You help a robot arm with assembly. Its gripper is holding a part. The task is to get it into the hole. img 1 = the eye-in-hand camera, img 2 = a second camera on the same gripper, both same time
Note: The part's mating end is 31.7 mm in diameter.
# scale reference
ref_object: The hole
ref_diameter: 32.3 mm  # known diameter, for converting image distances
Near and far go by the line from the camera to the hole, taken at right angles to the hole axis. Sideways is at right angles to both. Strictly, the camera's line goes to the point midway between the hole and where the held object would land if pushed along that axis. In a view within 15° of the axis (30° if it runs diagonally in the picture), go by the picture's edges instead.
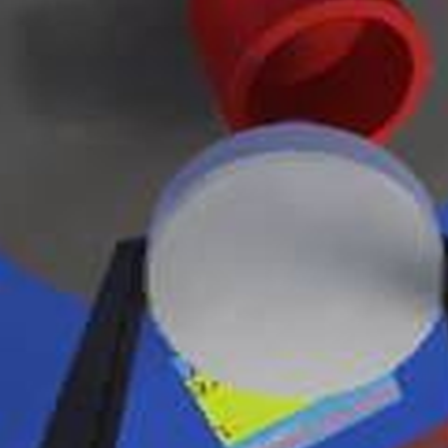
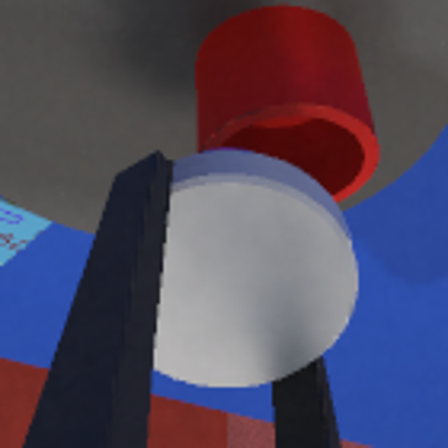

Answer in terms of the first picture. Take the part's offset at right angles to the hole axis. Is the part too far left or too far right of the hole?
left
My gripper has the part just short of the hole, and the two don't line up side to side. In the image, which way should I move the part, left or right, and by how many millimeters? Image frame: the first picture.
Right, 13.1 mm
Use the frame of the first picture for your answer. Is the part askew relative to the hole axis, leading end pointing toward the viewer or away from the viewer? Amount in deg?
away, 16 degrees
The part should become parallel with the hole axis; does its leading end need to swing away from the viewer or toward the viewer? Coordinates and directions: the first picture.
toward
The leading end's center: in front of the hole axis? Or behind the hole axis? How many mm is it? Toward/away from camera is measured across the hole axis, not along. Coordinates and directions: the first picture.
behind, 4.7 mm
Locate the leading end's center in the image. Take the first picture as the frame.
(294, 186)
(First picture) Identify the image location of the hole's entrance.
(331, 90)
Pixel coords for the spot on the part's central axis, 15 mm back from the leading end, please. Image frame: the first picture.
(294, 247)
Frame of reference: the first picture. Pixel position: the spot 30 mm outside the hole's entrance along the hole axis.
(401, 215)
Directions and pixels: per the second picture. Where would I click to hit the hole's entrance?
(288, 164)
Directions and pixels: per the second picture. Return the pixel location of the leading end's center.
(227, 204)
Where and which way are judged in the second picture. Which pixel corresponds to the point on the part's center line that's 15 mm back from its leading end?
(227, 256)
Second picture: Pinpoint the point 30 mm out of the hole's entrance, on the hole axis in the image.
(305, 304)
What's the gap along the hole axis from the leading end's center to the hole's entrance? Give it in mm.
11.3 mm
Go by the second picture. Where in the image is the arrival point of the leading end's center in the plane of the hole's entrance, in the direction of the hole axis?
(225, 156)
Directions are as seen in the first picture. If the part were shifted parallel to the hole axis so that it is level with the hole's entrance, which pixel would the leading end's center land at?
(274, 141)
